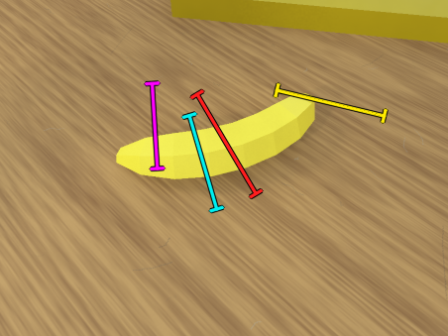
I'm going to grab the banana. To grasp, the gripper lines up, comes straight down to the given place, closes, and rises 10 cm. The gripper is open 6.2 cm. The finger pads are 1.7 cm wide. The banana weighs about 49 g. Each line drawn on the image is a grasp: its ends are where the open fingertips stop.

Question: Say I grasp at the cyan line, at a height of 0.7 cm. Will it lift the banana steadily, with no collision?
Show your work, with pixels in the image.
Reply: Open fingertips: (189, 115) and (216, 209)
Way in: clear.
The fingers overlap it by 1.7 cm from their tips.
Width at the pads: 2.9 cm
Once gripped, the pads press on it head-on.
Weight: about 49 g
Center of mass: (231, 140), 1.8 cm horizontally from the middle of where it's gripped
The pads can hold that.
Answer: Yes.
